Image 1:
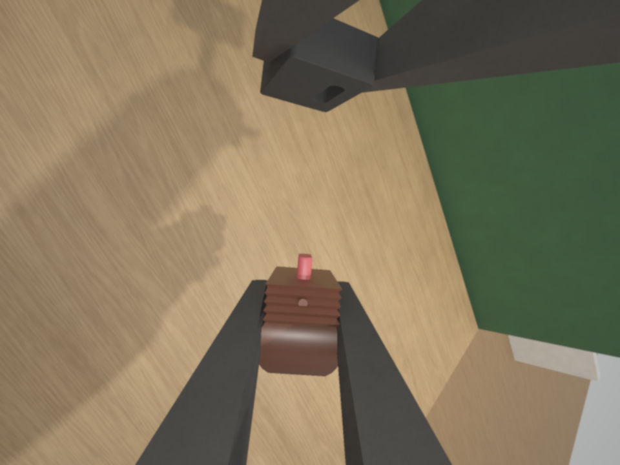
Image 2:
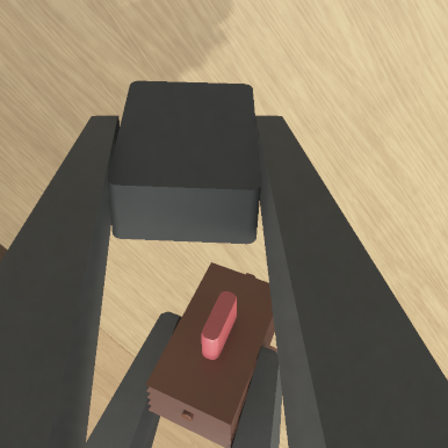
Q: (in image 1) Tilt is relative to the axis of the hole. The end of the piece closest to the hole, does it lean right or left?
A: It leans left.
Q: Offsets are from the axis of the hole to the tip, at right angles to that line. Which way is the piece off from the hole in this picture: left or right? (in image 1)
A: left
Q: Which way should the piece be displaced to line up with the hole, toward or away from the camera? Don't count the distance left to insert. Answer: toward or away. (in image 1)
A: toward
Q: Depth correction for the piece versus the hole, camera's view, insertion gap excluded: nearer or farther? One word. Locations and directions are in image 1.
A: nearer
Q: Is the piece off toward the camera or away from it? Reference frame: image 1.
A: away
